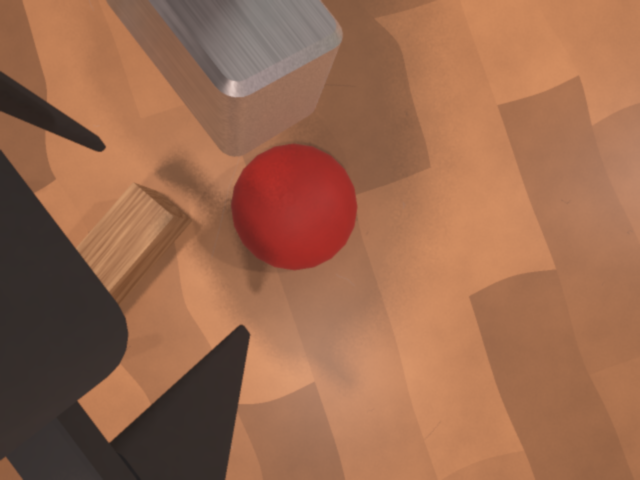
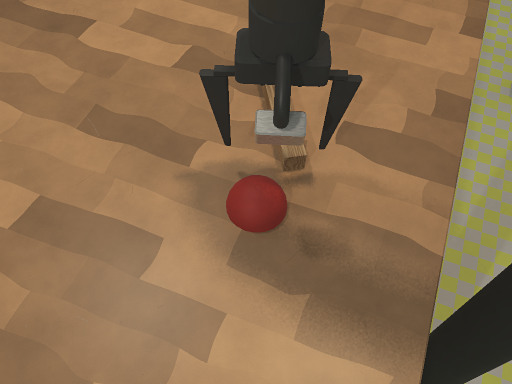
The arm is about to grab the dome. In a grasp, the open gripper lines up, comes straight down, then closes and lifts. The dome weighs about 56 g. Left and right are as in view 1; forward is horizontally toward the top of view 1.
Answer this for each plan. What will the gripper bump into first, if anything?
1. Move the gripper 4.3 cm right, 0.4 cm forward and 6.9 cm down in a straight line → The table
